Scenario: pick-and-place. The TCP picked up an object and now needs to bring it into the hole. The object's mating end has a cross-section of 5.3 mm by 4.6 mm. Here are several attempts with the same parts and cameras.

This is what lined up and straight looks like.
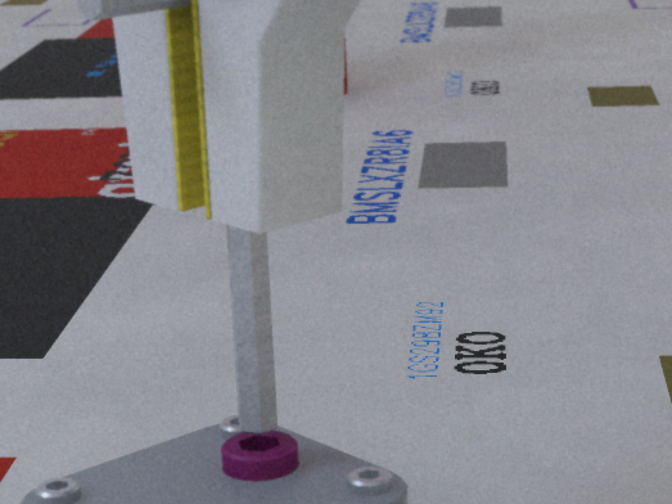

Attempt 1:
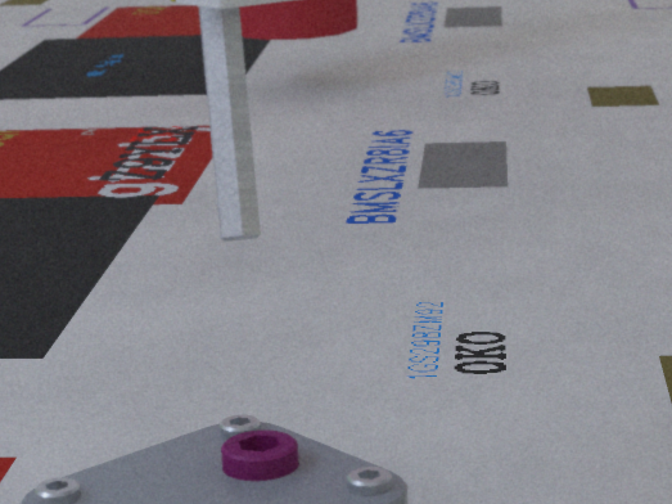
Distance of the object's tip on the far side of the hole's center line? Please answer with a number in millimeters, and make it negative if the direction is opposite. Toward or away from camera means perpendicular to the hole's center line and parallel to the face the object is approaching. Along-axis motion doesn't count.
-5

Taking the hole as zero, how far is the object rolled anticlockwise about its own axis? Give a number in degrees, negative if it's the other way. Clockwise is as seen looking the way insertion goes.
-2

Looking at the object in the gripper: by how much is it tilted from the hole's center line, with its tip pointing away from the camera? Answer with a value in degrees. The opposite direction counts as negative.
-19

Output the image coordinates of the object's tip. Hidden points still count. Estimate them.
(240, 239)

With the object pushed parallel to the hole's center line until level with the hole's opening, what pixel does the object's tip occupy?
(254, 457)

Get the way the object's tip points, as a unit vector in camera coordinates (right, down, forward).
[0.10, 0.99, -0.04]

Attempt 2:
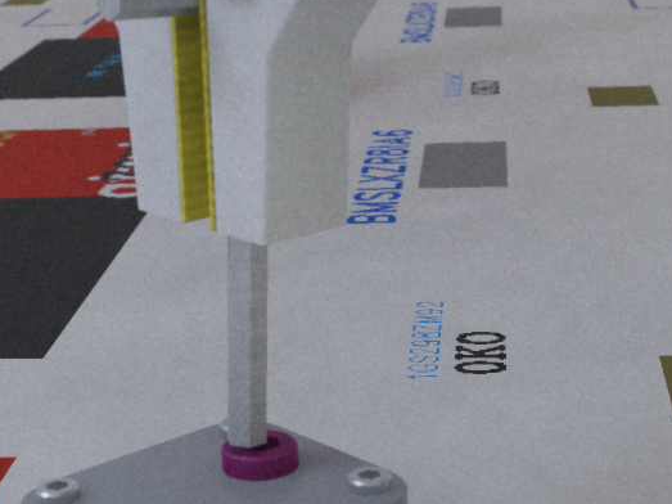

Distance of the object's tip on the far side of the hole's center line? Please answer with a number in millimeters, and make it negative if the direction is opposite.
-1

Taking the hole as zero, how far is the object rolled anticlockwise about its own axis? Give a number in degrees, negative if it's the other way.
0

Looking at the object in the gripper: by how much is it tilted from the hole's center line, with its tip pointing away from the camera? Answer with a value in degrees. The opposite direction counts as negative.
-2

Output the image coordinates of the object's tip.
(246, 442)

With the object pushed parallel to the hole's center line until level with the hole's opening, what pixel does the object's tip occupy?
(246, 447)

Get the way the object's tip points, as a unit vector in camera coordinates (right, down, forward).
[-0.02, 0.97, 0.25]

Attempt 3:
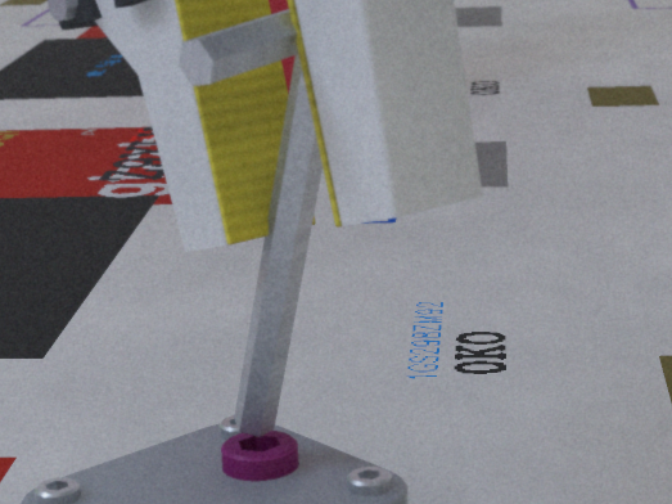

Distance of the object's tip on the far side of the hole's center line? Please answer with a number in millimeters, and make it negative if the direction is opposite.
1

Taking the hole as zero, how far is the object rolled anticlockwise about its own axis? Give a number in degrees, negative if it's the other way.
8

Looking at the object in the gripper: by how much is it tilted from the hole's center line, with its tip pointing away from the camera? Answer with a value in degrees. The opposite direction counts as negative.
17

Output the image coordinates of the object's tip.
(253, 425)

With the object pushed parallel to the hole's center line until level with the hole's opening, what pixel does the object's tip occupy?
(254, 440)

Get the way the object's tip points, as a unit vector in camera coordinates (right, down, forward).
[-0.17, 0.83, 0.53]

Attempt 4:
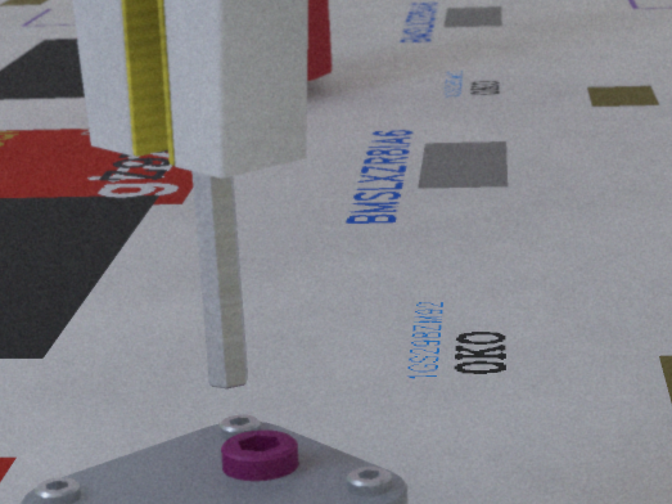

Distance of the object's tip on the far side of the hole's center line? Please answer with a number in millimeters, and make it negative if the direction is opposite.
-1

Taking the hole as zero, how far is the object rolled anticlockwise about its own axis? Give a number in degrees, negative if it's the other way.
-14

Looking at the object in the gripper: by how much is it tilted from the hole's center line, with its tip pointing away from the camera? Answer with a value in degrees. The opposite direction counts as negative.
-3

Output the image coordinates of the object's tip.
(229, 383)

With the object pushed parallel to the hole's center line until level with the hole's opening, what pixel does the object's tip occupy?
(233, 447)

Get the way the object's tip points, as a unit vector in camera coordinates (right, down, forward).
[0.06, 0.97, 0.24]

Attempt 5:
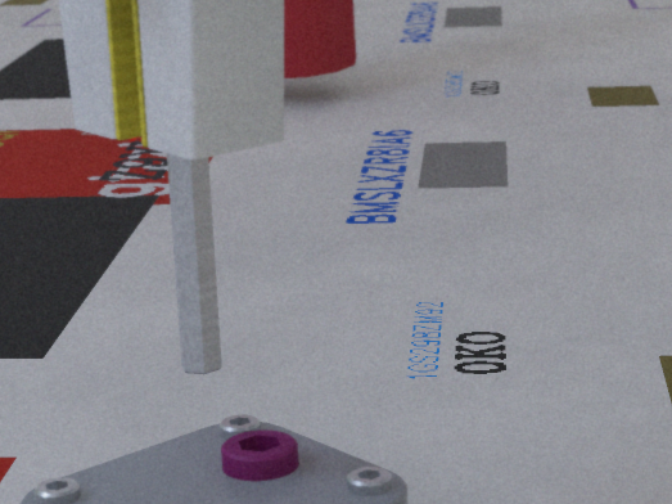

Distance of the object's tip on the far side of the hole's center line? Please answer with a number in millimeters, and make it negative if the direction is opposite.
-4

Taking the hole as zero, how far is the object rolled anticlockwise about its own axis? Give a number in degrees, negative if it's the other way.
1

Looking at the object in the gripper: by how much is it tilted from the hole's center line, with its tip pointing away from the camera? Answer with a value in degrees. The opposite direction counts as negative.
0

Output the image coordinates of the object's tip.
(201, 368)

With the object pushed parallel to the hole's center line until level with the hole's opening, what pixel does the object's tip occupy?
(208, 460)

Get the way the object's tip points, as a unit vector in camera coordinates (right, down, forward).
[0.04, 0.96, 0.28]

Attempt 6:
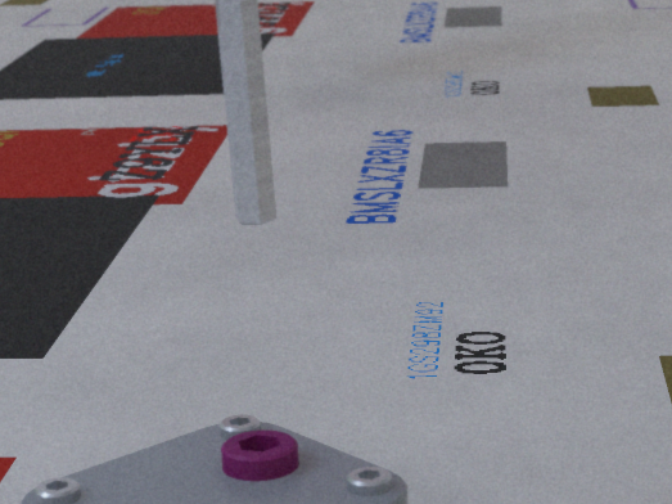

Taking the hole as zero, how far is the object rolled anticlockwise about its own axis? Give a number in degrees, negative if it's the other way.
2

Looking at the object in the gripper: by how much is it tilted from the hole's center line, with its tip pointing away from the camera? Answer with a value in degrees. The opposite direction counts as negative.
1

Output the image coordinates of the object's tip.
(256, 220)

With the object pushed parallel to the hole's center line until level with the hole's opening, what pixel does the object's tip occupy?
(269, 442)

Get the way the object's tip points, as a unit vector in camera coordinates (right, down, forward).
[0.07, 0.95, 0.31]

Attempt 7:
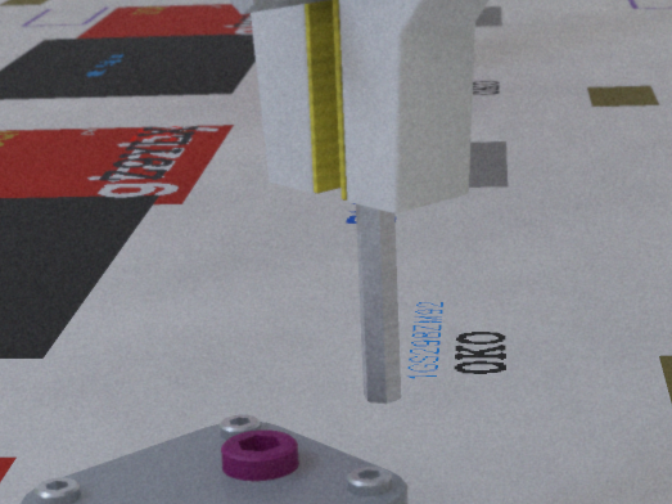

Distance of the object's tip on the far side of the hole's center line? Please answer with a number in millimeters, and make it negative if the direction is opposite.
13

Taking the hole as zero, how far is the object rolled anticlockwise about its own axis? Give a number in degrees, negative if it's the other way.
0

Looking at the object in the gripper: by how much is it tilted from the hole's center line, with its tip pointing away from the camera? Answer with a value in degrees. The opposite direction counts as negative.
0

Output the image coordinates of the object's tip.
(382, 398)

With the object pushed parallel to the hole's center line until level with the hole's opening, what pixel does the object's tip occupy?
(382, 399)

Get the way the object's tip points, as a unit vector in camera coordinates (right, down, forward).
[0.04, 0.96, 0.28]
